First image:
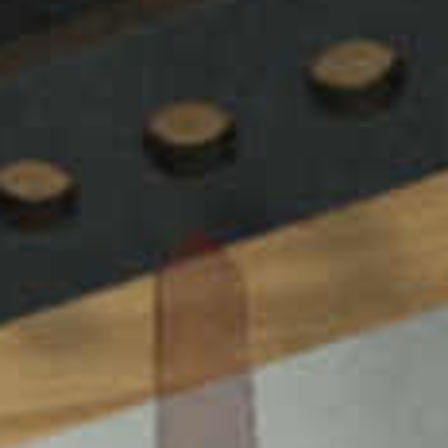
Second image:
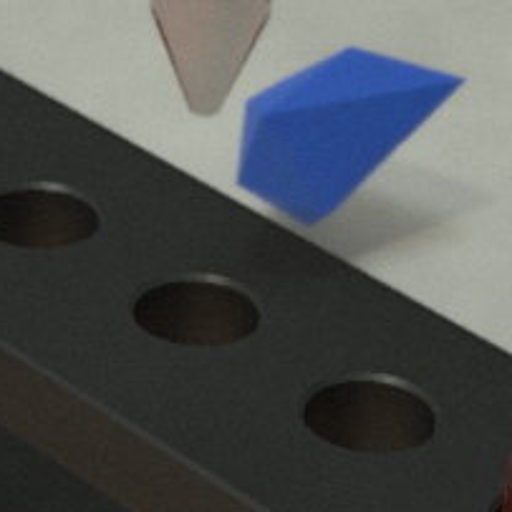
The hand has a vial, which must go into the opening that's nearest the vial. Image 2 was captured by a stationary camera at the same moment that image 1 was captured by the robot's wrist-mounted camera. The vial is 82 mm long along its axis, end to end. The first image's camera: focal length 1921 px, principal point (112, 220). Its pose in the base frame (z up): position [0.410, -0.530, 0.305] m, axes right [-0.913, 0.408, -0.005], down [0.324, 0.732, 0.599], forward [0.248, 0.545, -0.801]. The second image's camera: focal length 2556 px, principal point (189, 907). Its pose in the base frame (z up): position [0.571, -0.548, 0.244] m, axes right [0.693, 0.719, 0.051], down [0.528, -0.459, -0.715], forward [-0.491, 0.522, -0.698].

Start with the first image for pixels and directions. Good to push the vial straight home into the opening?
Yes. It's lined up and straight, so slide it straight in.
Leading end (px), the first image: (197, 237)
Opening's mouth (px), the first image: (189, 144)
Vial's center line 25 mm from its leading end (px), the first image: (204, 411)
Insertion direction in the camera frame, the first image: [0.00, -0.60, 0.80]
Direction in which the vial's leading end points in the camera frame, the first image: [0.01, -0.60, 0.80]
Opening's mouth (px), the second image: (196, 308)
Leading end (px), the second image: (204, 109)
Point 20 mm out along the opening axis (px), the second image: (211, 63)
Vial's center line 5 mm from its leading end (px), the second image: (208, 44)
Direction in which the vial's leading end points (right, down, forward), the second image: [-0.05, 0.71, 0.70]
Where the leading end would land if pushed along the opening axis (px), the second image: (192, 307)
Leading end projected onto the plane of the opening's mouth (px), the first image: (192, 142)
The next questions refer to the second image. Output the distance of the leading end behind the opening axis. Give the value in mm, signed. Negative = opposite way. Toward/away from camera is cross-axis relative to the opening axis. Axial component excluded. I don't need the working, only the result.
0.2
